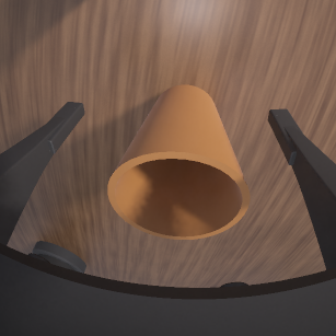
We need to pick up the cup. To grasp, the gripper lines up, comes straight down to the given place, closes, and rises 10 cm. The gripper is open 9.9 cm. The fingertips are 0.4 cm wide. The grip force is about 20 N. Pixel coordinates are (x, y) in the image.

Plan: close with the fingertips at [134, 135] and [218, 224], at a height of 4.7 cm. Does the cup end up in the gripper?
No
